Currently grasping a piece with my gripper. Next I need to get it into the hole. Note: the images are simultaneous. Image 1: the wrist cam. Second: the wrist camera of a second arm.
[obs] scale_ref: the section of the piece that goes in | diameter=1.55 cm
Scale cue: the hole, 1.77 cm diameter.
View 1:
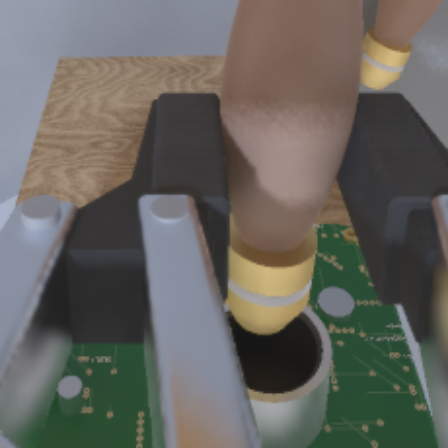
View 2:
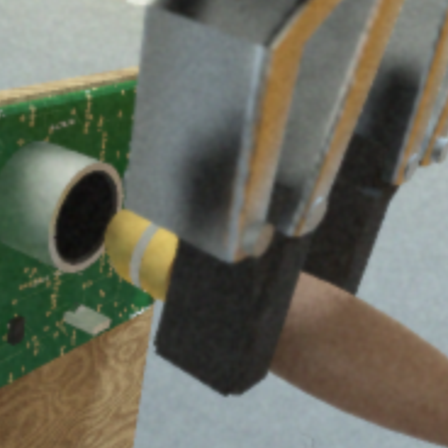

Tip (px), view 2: [121, 230]
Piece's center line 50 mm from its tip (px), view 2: [352, 355]
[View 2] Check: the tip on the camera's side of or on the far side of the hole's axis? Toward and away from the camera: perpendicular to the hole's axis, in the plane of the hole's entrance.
Far side
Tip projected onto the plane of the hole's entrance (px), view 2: [91, 218]
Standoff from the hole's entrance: 7 mm
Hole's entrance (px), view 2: [87, 218]
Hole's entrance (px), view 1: [267, 342]
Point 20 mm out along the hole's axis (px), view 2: [172, 252]
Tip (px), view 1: [260, 311]
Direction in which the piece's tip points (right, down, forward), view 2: [-0.72, -0.39, 0.57]
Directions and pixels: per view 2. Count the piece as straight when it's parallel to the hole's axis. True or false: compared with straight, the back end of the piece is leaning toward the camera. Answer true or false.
true
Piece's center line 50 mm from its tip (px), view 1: [293, 57]
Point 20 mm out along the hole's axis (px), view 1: [272, 260]
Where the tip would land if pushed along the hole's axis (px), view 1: [258, 340]
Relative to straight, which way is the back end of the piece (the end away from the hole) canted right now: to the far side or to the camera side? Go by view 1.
Far side
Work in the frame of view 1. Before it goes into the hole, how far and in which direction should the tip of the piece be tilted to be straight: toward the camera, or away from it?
4° away from the camera
